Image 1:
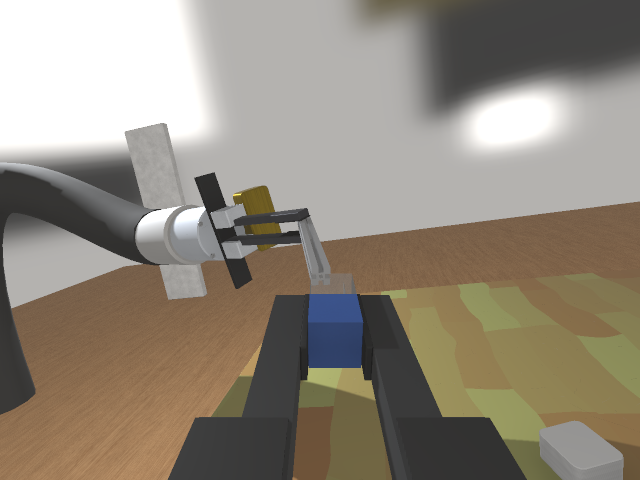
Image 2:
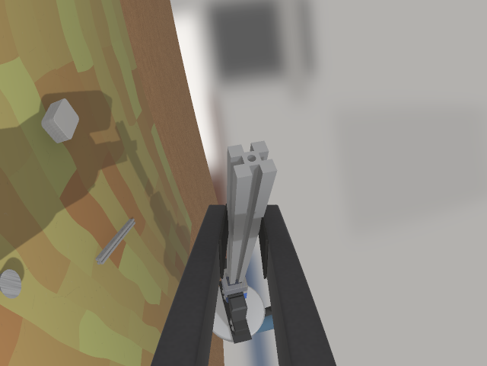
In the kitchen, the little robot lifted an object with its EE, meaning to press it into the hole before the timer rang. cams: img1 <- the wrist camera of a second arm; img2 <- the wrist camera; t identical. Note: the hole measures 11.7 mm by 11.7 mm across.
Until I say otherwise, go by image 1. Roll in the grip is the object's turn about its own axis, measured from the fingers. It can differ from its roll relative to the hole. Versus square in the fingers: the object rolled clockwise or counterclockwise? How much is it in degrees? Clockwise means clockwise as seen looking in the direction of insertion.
15° counterclockwise
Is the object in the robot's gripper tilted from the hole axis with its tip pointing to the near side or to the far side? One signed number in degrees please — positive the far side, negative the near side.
1
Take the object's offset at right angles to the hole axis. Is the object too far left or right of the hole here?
left
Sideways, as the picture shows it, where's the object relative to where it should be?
Too far left
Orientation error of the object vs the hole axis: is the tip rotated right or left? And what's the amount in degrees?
7° right
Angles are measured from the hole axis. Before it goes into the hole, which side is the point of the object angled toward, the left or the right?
It's angled toward the right.
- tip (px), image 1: [321, 276]
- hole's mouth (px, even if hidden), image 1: [331, 291]
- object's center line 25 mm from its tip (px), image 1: [315, 259]
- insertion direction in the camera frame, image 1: [0.00, 0.31, -0.95]
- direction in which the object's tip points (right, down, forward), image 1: [0.13, 0.31, -0.94]
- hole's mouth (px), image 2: [233, 277]
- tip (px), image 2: [235, 276]
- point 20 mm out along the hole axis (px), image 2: [232, 269]
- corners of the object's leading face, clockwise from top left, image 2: [226, 272], [239, 268], [243, 281], [230, 284]
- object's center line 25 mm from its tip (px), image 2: [236, 269]
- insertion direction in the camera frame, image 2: [-0.02, 0.65, 0.76]
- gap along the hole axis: 16.8 mm
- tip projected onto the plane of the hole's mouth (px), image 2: [235, 283]
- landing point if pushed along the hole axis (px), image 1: [321, 290]
